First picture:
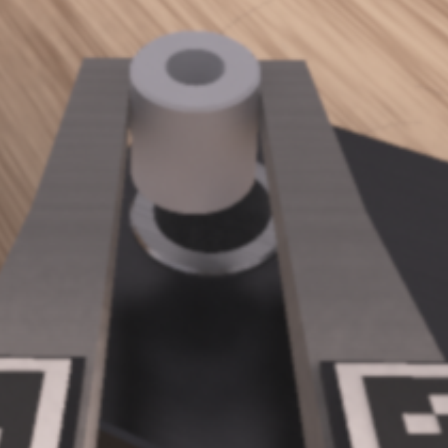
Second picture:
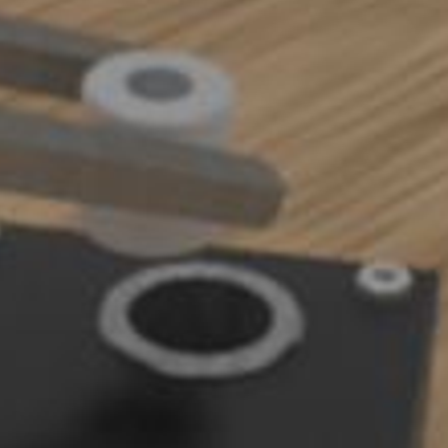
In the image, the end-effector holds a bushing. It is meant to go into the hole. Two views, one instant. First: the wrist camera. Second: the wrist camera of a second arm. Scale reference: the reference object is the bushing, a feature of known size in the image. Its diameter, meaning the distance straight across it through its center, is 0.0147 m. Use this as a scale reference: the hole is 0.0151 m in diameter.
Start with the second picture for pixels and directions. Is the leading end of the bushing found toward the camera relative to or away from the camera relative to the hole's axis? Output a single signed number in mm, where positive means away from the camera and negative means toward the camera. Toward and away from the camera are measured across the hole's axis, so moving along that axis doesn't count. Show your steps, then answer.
The second picture: leading end at (149, 215), hole at (200, 314)
The first picture: leading end at (193, 169), hole at (212, 208)
Let g be the gap along the axis, d the offset away from the second picture's camera, and s the offset to the right in the second picture
s ≈ -5.3 mm
In the second picture it looks 9.8 mm out along the axis: 0.84 g + 0.54 d + 0.01 s = 9.8
In the first picture it looks -2.1 mm across the axis (right is positive): -0.95 d + 0.33 s = -2.1
Solving: g = 11.5 mm, d = 0.4 mm
Answer: 0.4

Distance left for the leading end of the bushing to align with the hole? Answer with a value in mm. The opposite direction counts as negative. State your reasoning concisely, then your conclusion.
Leading end at (149, 215), hole at (200, 314)
Gap along the axis ≈ 11.4 mm
Pushed straight in, it lands at (148, 311)
Its miss has a component of 52.0 px left
Scale that way ≈ 9.85 px/mm
Offset = 52.0 / 9.85 = 5.3 mm
Answer: -5.3

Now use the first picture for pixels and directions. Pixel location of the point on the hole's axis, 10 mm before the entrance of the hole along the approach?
(210, 149)

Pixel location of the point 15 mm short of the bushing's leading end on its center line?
(195, 68)

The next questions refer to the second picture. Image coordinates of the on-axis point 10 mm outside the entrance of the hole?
(202, 231)

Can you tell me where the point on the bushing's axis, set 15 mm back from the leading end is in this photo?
(158, 85)

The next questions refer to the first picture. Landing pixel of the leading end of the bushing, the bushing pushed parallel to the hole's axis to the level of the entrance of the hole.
(196, 237)

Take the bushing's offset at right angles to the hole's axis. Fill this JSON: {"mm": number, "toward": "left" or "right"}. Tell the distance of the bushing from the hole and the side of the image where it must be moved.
{"mm": 2.1, "toward": "right"}

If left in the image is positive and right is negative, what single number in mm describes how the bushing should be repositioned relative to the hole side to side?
-2.1 mm

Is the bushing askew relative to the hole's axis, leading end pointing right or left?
Left
